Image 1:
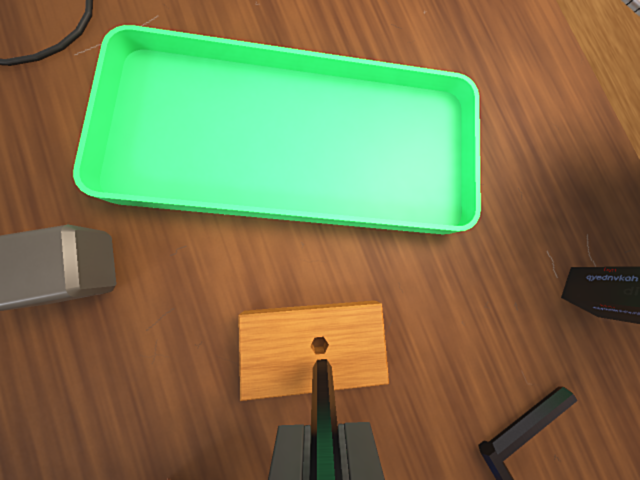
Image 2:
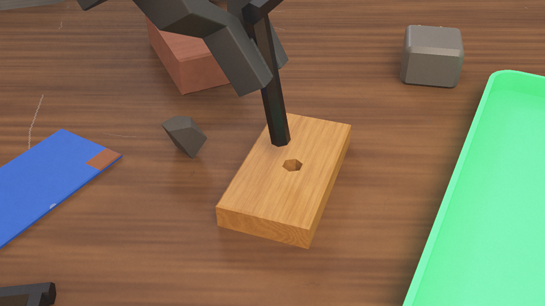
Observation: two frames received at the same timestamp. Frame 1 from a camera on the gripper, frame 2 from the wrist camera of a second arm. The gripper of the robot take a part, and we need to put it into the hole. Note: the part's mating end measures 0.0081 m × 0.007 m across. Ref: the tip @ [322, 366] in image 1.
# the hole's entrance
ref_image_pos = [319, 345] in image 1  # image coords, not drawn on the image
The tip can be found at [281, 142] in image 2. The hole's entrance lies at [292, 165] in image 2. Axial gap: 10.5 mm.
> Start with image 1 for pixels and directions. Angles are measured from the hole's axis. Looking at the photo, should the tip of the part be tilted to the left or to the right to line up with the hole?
To the left.
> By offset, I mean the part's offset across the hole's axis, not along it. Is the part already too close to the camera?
No
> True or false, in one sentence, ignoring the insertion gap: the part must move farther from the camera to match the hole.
False, it must not move farther from the camera.
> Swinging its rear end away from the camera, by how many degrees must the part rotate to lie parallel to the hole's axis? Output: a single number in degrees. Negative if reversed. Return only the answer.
-10.7
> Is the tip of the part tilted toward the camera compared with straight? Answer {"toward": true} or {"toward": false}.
{"toward": true}
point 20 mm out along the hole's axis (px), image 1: [323, 363]
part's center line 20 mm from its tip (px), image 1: [323, 405]
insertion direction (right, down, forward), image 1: [-0.08, 0.12, 0.99]
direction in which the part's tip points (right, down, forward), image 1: [-0.01, -0.09, 1.00]
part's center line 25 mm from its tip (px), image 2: [270, 86]
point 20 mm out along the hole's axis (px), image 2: [293, 126]
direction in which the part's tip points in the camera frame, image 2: [0.17, 0.85, 0.49]
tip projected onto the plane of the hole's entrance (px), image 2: [281, 162]
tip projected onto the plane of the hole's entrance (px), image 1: [320, 356]
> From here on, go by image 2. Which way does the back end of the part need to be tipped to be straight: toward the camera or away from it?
The back end needs to be tipped toward the camera.
